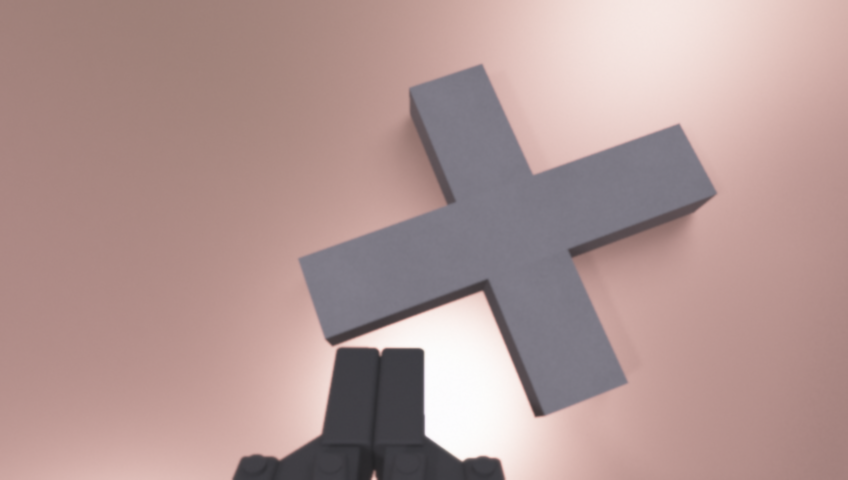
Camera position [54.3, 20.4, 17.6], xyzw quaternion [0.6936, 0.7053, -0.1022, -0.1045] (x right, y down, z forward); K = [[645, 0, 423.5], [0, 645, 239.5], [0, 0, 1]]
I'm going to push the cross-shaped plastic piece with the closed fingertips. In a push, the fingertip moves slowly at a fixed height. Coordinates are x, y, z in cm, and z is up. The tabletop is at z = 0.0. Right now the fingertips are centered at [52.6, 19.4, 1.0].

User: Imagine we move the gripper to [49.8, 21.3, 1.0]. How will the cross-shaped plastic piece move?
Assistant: It slides, and turns clockwise by about 10° (seen from above).
